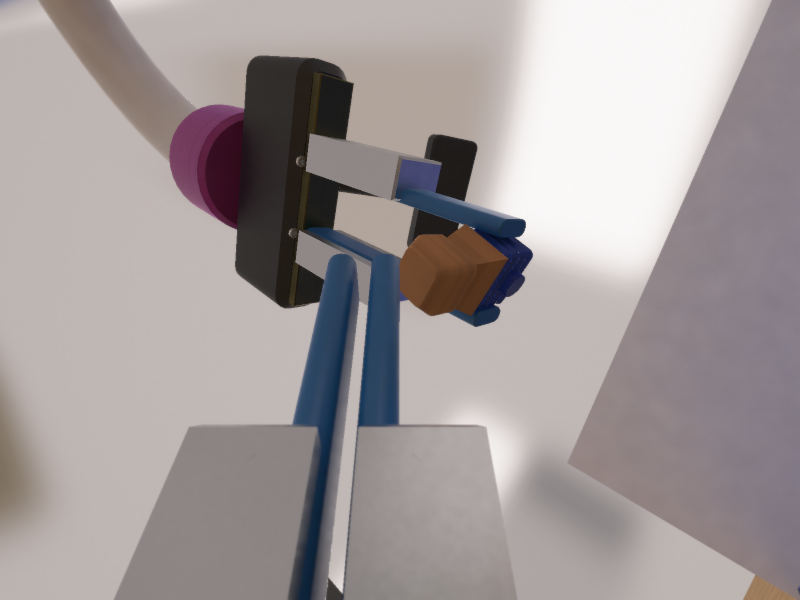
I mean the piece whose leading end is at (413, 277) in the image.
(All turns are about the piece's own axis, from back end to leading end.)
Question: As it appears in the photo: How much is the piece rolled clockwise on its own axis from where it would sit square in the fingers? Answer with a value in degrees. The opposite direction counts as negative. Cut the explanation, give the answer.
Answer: +18

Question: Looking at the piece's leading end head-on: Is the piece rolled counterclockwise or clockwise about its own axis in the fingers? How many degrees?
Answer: clockwise, 18°

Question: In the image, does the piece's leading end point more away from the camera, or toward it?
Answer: toward

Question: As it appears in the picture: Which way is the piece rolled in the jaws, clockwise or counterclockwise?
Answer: clockwise
